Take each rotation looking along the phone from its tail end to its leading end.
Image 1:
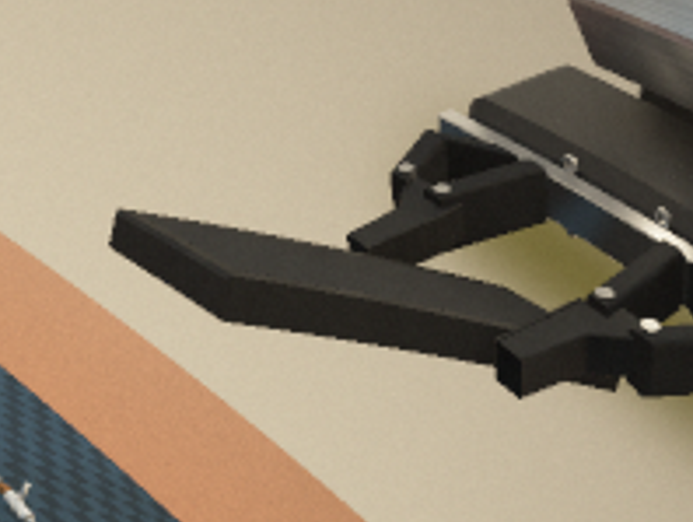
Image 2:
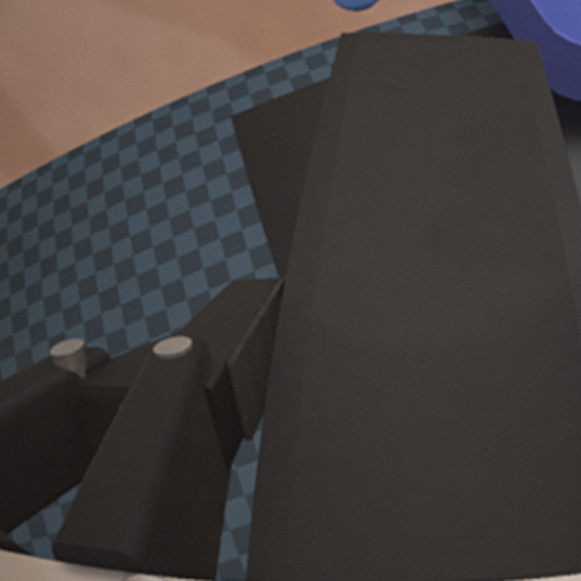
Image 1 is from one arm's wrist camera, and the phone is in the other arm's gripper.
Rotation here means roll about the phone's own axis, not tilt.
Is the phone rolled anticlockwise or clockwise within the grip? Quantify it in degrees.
5° clockwise
